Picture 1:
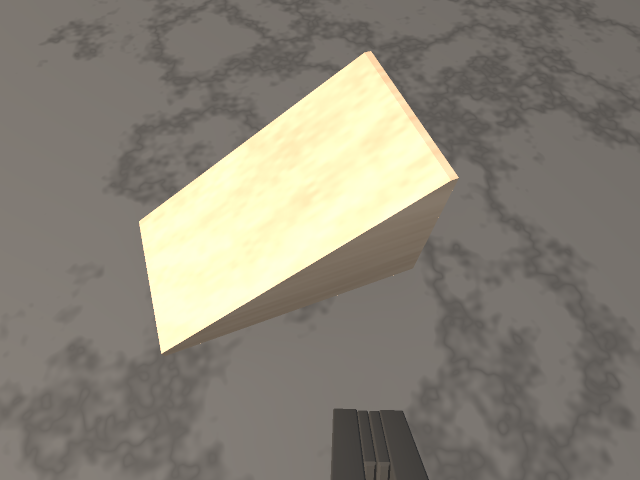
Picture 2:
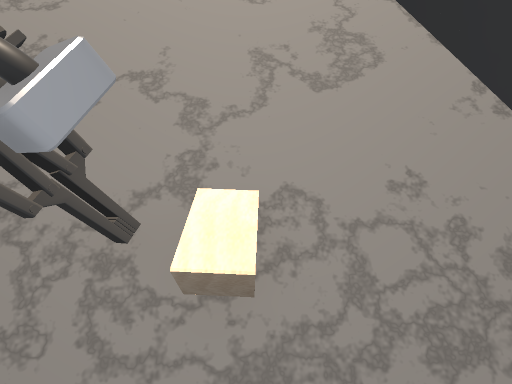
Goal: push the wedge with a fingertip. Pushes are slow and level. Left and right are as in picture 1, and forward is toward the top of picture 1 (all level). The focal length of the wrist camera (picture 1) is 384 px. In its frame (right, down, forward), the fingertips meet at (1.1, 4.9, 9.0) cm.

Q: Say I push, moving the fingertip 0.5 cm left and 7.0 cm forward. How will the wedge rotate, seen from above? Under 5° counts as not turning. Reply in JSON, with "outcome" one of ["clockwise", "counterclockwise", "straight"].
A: {"outcome": "counterclockwise"}

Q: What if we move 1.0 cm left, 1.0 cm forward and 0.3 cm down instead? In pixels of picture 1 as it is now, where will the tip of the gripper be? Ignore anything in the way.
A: (324, 401)

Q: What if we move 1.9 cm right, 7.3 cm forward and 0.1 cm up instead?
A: (410, 192)

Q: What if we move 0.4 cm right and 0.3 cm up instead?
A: (383, 446)
